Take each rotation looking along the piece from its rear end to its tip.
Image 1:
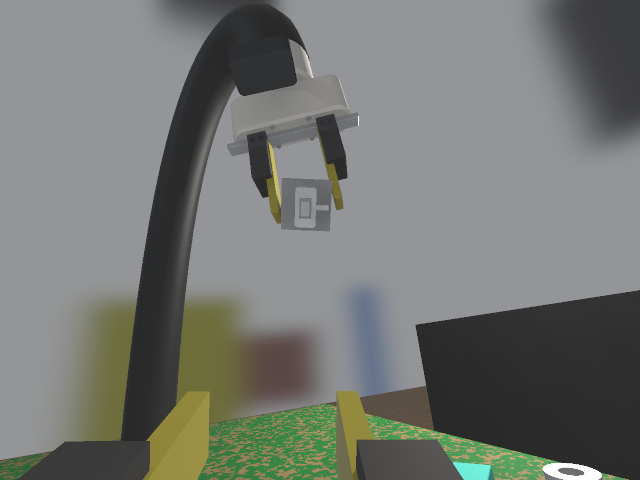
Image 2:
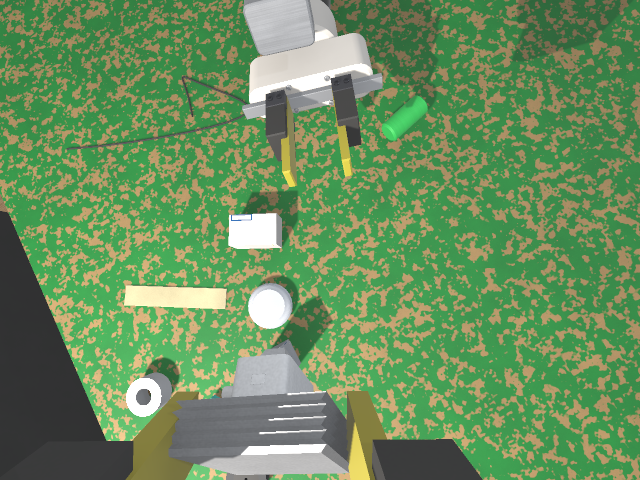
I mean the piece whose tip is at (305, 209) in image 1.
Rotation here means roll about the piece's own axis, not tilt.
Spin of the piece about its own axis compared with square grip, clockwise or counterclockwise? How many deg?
Counterclockwise, 15°
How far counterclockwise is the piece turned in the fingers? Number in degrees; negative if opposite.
15
